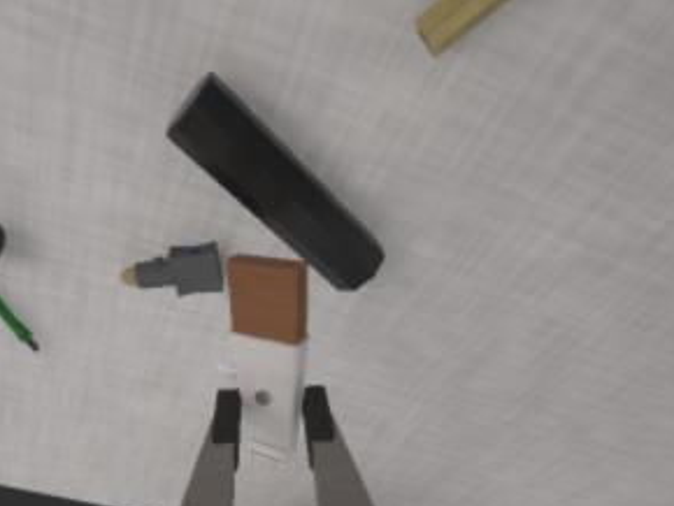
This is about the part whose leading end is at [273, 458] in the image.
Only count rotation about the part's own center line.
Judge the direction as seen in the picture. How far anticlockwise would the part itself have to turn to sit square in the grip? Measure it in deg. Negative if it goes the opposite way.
30

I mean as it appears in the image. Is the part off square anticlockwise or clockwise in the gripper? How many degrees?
30 deg clockwise
